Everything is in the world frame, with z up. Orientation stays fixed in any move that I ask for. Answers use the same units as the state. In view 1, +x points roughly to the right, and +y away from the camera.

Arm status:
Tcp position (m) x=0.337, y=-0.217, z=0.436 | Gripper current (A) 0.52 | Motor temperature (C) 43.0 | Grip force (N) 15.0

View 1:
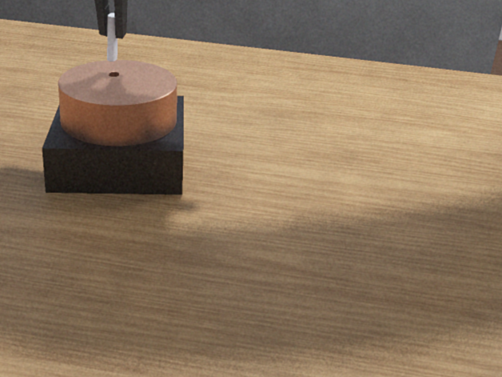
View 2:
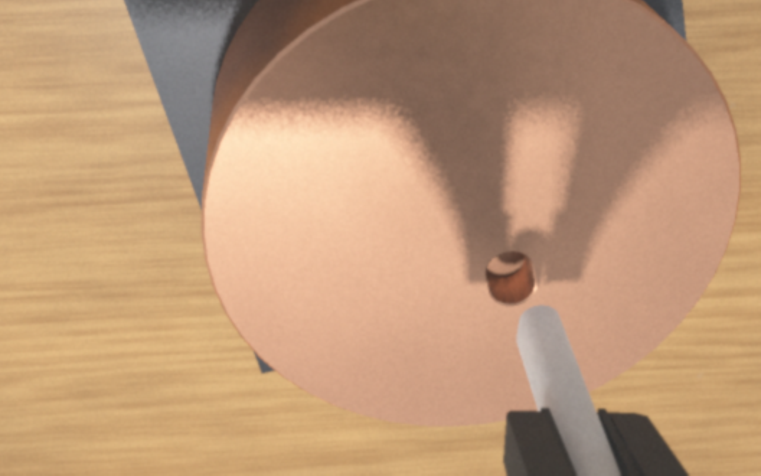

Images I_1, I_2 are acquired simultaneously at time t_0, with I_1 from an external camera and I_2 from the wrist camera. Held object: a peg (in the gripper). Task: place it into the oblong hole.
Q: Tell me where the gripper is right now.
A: x=0.337, y=-0.217, z=0.436
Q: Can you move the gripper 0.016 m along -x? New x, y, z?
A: x=0.321, y=-0.217, z=0.436
